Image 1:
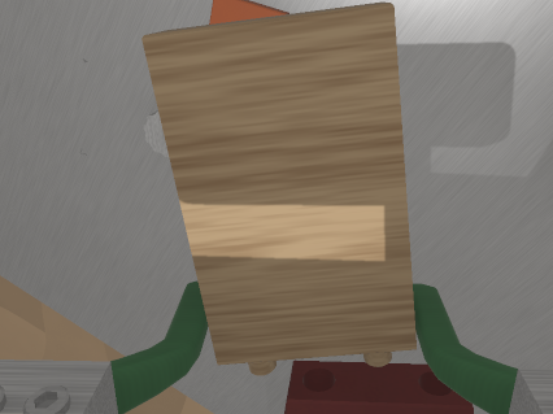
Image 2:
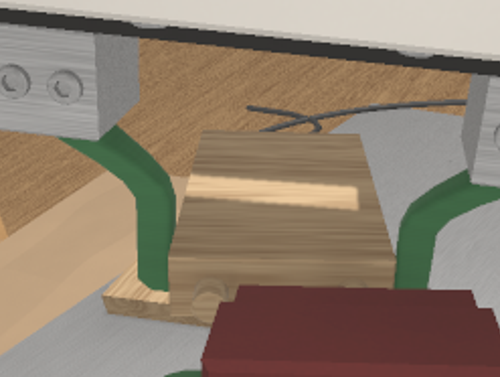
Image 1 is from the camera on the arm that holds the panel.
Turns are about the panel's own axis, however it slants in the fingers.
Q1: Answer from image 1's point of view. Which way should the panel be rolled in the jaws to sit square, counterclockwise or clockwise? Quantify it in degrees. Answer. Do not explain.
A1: 2° counterclockwise
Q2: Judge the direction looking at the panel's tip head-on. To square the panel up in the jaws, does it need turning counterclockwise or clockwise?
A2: clockwise
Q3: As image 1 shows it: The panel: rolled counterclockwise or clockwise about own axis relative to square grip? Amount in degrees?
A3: 2° clockwise
